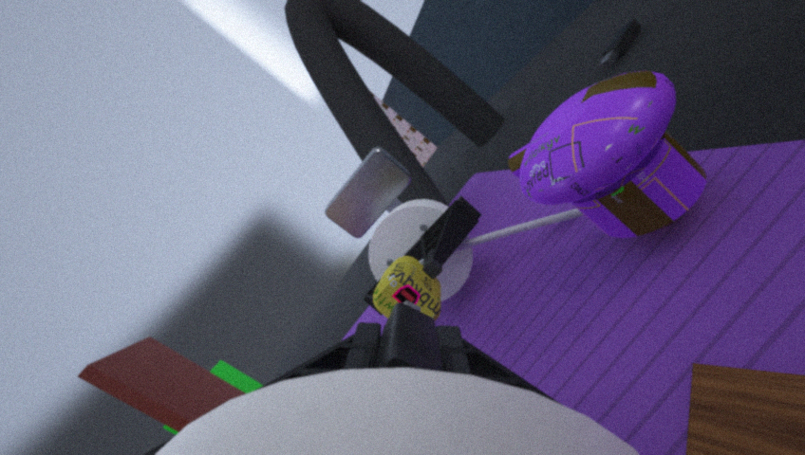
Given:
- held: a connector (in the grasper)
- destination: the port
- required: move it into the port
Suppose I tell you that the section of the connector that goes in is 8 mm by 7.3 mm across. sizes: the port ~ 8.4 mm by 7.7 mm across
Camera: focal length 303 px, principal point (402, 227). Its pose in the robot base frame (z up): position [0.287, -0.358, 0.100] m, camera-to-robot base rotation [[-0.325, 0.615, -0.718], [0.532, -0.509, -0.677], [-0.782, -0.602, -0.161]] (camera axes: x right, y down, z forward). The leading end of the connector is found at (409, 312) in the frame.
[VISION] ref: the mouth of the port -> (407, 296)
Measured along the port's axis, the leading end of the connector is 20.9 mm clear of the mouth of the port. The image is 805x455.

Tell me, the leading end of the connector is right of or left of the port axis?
Right

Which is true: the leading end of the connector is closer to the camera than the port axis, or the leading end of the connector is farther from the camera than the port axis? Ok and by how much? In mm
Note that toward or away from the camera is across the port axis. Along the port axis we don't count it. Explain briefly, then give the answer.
Tip at (409, 312), port at (407, 296)
Gap along the axis ≈ 20.9 mm
Pushed straight in, it lands at (414, 289)
Its miss has a component of 9.0 px closer to the camera
Scale that way ≈ 2.12 px/mm
Offset = 9.0 / 2.12 = 4.2 mm
Final answer: Closer, 4.2 mm

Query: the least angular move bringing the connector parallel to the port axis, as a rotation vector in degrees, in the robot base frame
[1, 1, -9]

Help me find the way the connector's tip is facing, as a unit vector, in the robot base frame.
[-0.78, -0.61, -0.13]

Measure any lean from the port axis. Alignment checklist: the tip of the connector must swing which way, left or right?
right

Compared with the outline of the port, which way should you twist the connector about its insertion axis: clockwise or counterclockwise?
Twist it clockwise.

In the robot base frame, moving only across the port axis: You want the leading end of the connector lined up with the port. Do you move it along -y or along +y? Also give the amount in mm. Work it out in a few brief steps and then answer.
Move right ≈ -2.1 mm, along [-0.12, 0.45, -0.89]
Move farther from the camera ≈ 4.3 mm, along [0.49, -0.75, -0.45]
y: -2.1 × 0.45 + 4.3 × -0.75 = -4.2 mm
Final answer: -y, 4.2 mm

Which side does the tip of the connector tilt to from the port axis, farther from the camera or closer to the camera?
Farther

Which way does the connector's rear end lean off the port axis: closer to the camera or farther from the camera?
Closer
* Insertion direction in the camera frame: [0.13, -0.21, 0.97]
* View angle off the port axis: 26 degrees
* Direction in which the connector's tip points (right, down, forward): [0.03, -0.09, 1.00]
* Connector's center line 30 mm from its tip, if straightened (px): (397, 364)
